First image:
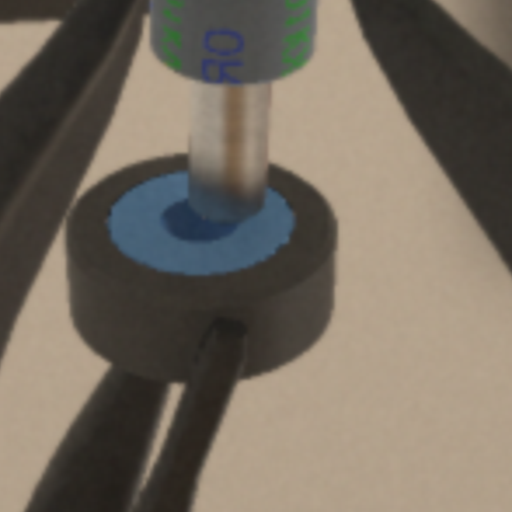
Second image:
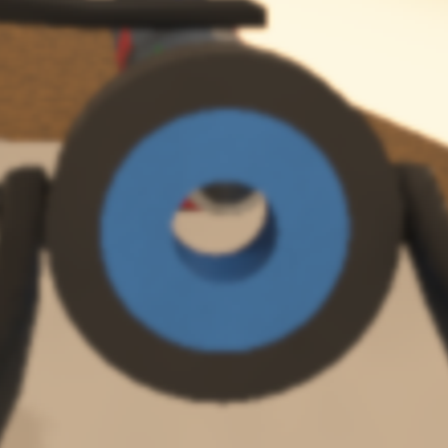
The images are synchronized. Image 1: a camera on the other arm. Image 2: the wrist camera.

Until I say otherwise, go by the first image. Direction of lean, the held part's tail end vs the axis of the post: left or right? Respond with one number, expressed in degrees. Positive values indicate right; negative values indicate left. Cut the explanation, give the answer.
+2
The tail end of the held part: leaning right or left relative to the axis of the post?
Right
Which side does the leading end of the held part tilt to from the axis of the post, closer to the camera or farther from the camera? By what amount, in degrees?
Farther, 1°
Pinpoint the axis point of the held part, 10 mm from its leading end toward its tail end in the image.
(201, 297)
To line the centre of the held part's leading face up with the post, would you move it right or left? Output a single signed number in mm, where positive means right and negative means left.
+2
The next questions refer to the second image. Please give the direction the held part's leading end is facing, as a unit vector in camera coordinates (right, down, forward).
[0.01, -0.09, 1.00]
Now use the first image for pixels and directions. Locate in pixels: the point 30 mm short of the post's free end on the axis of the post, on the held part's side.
(215, 422)
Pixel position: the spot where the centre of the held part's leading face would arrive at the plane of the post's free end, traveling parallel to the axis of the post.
(200, 214)
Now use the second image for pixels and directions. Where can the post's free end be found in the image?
(228, 174)
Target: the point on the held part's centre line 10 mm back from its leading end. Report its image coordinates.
(225, 231)
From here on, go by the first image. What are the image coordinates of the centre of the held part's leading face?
(200, 219)
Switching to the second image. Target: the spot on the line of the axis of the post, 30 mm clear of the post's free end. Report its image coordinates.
(270, 273)
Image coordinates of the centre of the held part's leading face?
(216, 206)
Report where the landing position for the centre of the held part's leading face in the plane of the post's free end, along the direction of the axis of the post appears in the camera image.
(215, 204)
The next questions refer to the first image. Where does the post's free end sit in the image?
(226, 208)
